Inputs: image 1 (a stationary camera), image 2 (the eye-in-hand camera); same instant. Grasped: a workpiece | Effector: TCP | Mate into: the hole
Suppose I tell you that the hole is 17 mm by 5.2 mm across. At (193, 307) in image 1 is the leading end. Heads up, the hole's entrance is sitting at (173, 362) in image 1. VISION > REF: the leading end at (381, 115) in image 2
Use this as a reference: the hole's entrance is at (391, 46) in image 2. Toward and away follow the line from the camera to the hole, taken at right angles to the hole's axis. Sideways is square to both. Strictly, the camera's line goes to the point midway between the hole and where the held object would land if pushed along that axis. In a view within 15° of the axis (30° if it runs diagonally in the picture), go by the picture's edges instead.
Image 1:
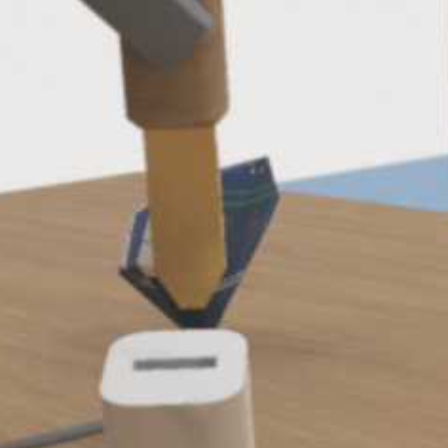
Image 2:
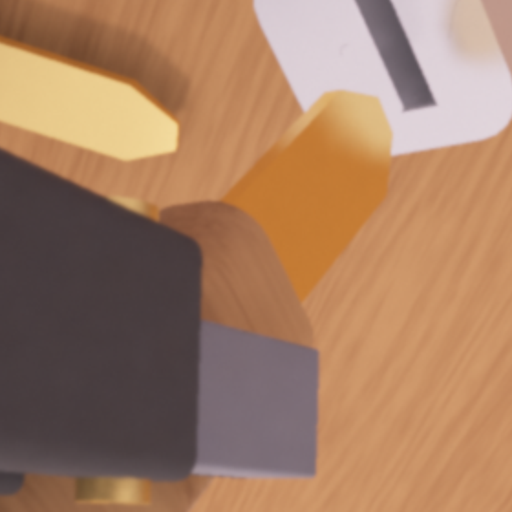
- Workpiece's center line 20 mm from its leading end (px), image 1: (185, 211)
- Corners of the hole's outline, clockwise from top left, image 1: (133, 358), (216, 355), (215, 367), (130, 370)
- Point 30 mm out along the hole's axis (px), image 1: (161, 224)
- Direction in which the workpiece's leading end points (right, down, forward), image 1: [0.06, 0.91, 0.42]
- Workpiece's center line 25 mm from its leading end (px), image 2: (295, 214)
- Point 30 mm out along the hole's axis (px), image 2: (279, 156)
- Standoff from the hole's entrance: 11.2 mm
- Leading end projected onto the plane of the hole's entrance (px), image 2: (418, 76)
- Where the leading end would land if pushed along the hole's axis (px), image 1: (197, 357)
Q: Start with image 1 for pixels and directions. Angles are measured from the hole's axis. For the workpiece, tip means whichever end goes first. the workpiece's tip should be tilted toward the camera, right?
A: no
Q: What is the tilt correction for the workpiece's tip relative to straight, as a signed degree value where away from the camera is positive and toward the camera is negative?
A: +3°
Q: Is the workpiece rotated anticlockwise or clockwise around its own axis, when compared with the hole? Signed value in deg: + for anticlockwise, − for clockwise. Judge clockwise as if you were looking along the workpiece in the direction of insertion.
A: -3
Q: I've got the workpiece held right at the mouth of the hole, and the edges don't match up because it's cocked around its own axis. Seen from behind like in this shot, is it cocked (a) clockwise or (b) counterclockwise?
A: a
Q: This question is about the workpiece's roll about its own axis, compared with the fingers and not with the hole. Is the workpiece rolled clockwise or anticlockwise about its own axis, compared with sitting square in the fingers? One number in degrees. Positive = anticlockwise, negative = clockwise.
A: 0
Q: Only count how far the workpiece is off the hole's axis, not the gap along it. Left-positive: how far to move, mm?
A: 4.8 mm
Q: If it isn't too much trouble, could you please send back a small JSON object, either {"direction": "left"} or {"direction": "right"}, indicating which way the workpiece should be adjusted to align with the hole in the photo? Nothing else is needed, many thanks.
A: {"direction": "left"}
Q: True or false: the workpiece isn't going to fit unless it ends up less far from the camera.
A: True
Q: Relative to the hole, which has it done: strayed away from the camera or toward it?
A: away
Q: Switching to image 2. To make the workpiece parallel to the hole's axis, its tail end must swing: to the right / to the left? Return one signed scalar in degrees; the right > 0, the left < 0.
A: -1
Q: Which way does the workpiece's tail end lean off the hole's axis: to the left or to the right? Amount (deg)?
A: 1 degree right
